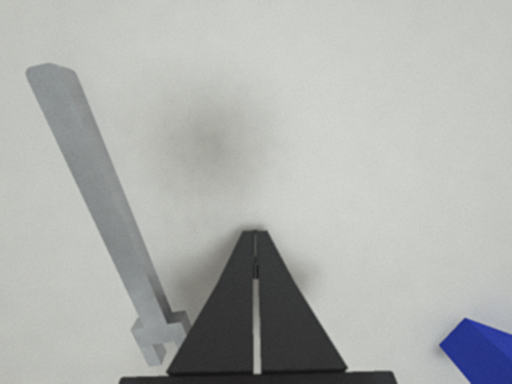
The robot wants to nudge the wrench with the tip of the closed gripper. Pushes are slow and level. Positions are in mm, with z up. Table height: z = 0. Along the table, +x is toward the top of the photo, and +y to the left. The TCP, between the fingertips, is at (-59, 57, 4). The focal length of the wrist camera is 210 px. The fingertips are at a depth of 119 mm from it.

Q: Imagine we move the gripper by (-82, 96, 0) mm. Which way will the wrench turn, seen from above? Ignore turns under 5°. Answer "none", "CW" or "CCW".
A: CW
